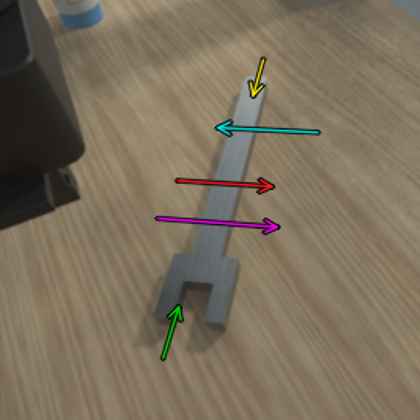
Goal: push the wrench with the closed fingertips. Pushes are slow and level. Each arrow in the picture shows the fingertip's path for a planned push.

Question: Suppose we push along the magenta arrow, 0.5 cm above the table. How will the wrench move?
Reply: It slides, and turns counterclockwise by about 30° (seen from above).
